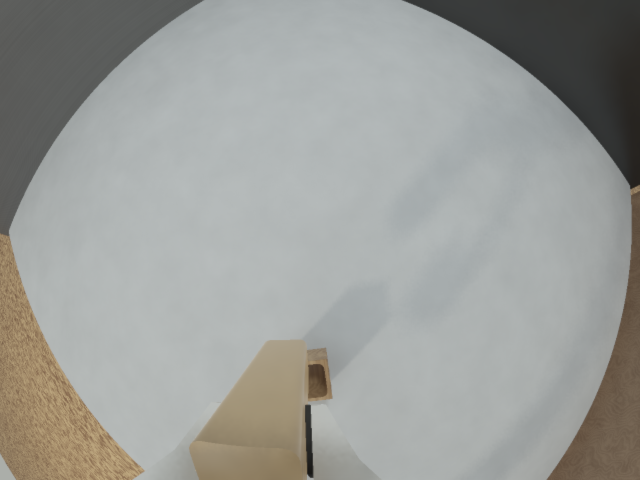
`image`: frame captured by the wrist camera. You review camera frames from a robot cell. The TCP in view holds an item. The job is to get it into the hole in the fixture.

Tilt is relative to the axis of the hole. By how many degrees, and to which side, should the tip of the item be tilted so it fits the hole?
4° to the right
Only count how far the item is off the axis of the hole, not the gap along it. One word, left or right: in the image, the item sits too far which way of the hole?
left
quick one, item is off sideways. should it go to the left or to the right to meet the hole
to the right
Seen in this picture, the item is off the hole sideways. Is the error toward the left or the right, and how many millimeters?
Toward the left, 18.8 mm
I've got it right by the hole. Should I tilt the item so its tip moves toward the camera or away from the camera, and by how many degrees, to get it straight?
Tip away from the camera, 3°
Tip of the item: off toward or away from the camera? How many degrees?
Toward, 3°
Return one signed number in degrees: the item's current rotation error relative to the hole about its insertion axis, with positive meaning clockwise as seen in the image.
4
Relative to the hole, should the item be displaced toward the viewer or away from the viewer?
Away from the viewer
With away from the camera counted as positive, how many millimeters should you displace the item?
21.7 mm
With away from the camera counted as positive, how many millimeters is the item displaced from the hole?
-21.7 mm
